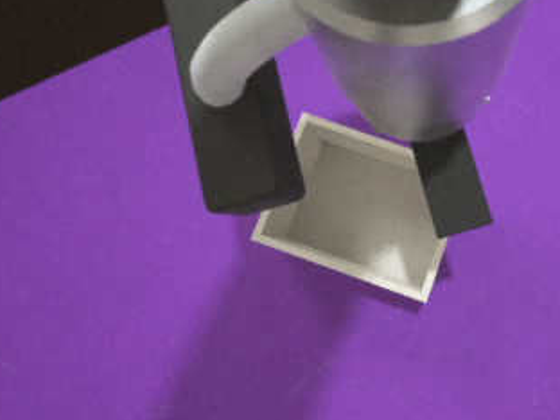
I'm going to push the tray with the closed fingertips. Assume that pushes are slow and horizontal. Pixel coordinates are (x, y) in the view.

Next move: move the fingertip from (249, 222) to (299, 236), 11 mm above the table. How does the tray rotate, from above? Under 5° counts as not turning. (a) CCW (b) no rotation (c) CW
a
